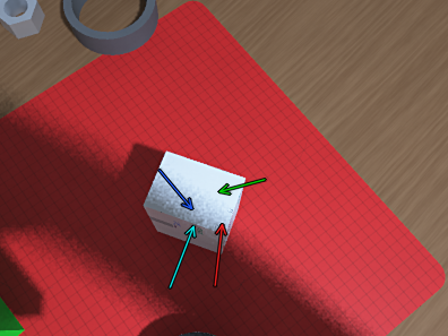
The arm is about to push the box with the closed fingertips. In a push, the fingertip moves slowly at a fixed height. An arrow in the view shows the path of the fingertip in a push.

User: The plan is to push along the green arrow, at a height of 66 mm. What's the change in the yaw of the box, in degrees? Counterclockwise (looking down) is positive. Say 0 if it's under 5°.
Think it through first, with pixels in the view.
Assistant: The push goes from (264, 179) to (219, 191).
In the view, it goes mostly left.
The center of mass is at (196, 207). Projected to the push's height, it's at (195, 198).
The push's line passes through the center of mass.
Pushing left, through the center of mass, slides it with almost no turn.
Answer: 0
